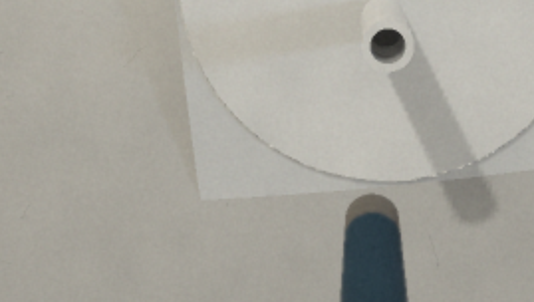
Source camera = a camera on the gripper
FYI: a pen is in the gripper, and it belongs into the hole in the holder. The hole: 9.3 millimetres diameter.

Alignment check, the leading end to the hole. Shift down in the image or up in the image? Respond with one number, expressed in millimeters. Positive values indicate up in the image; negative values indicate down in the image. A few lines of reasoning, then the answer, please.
Leading end at (372, 216), hole at (387, 46)
Gap along the axis ≈ 87.0 mm
Pushed straight in, it lands at (369, 101)
Its miss has a component of 55.2 px down in the image
Scale that way ≈ 3.74 px/mm
Offset = 55.2 / 3.74 = 14.8 mm
=> +14.8

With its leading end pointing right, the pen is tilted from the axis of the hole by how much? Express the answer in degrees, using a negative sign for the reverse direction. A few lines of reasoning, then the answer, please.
Leading end at (372, 216)
20 mm back along its center line: (373, 263)
If it were straight, that would be at (373, 263)
The difference has a component of 0.0 px left
At about 6.98 px/mm, that's 0.0 / 6.98 = 0.0 mm
Its rear end leans asin(0.0 / 20) = 0° that way
=> 0
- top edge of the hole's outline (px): (387, 28)
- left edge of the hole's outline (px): (370, 46)
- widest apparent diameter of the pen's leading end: 41 px
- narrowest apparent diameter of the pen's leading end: 37 px
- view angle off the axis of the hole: 9°
